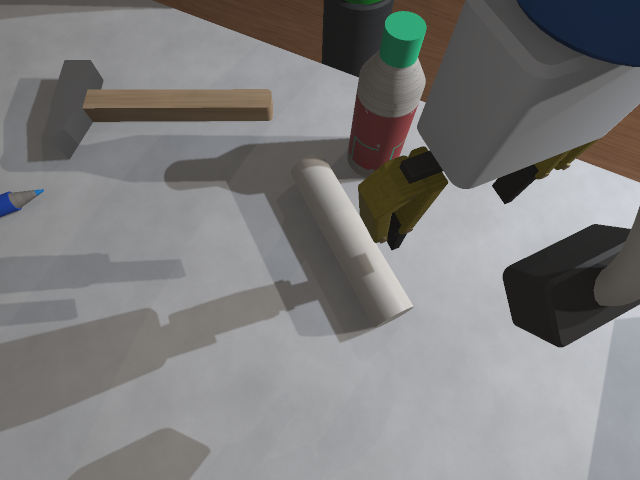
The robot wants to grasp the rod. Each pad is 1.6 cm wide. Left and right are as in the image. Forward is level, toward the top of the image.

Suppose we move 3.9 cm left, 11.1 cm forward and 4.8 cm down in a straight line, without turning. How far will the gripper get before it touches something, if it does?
About 10.5 cm
